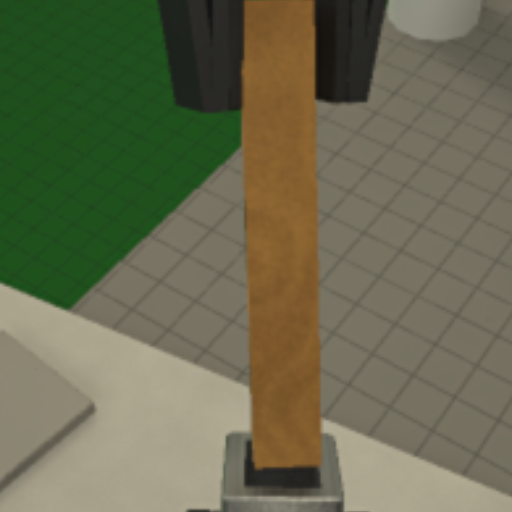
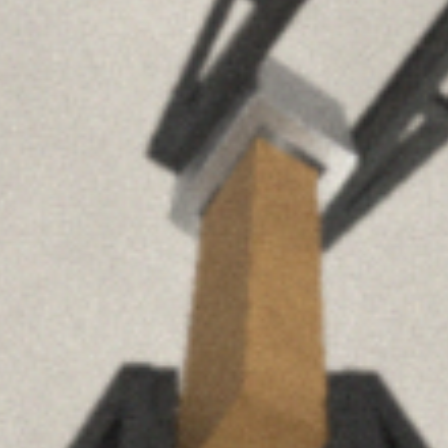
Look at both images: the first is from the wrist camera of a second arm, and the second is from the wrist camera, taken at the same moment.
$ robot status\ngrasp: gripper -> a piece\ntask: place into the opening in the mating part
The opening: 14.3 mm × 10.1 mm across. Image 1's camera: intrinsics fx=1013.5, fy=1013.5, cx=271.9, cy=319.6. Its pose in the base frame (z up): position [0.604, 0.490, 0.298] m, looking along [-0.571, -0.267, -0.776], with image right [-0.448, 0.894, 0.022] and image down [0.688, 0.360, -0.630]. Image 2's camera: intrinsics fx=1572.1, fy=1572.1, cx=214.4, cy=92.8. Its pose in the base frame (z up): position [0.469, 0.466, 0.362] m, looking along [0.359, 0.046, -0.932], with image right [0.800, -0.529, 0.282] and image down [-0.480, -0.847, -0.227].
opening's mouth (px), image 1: (281, 462)
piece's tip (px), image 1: (285, 450)
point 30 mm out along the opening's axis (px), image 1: (287, 248)
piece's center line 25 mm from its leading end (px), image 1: (280, 268)
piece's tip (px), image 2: (259, 195)
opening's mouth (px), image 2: (262, 191)
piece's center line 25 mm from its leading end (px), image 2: (254, 291)
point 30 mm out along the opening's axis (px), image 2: (265, 276)
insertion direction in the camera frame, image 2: [0.02, -0.24, 0.97]
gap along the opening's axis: 2 mm
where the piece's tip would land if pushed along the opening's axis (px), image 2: (258, 190)
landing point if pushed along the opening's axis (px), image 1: (284, 462)
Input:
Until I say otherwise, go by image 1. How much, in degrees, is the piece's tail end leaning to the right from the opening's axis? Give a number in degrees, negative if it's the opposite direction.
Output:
-2.9
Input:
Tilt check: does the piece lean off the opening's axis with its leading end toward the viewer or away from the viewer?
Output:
toward
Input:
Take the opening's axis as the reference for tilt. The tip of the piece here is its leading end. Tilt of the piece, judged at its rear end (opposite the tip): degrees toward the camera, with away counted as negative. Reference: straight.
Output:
-6.3°
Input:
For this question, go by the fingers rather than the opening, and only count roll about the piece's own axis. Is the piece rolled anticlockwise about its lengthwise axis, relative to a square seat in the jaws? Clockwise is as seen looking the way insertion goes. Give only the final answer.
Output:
no
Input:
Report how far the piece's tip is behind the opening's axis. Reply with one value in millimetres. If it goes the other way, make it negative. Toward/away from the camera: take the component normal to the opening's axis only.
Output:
0
